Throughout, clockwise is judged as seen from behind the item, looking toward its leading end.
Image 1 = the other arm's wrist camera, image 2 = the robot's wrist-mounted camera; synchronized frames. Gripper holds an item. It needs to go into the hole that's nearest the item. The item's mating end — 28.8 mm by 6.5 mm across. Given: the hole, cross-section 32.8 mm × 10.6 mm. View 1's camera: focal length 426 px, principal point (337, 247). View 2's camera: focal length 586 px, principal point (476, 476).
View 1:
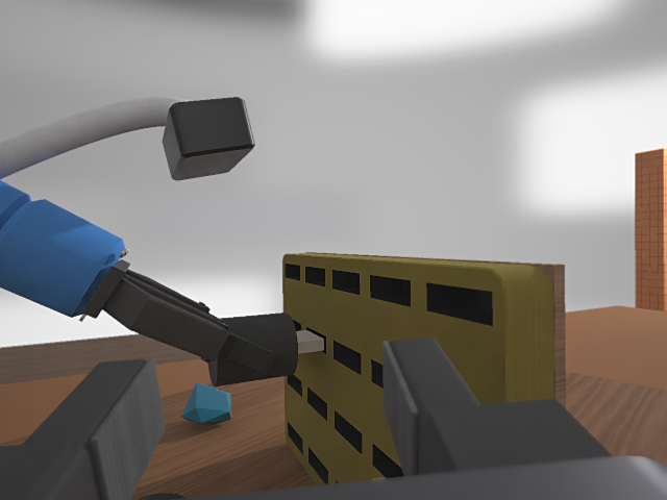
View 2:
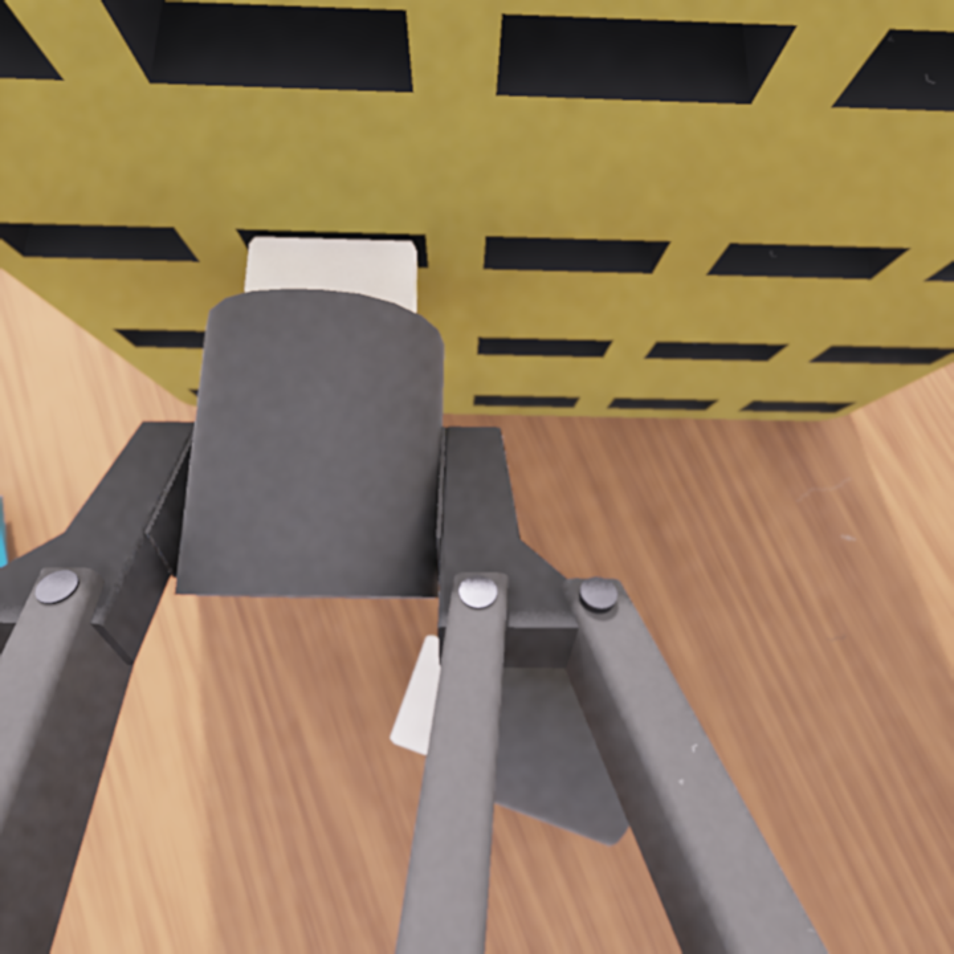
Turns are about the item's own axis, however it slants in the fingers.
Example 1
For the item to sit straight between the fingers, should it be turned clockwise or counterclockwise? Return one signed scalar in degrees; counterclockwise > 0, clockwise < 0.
0
